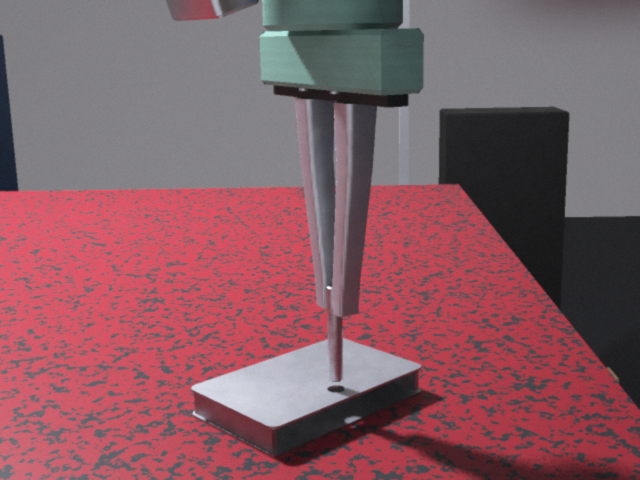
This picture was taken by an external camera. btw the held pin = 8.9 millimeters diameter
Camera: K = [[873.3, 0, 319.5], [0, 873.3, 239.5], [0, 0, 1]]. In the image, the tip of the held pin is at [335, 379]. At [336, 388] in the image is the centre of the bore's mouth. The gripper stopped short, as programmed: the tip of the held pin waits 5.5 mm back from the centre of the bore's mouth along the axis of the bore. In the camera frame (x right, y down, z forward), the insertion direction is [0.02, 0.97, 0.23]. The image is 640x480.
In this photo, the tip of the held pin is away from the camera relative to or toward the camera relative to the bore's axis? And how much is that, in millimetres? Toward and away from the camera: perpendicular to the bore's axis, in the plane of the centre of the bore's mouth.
Away, 1 mm
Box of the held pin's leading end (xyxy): [329, 377, 342, 382]
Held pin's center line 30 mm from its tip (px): [334, 330]
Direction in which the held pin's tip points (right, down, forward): [0.02, 0.97, 0.23]
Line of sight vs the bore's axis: 67°
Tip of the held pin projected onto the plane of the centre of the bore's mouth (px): [335, 388]
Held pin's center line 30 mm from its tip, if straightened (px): [335, 330]
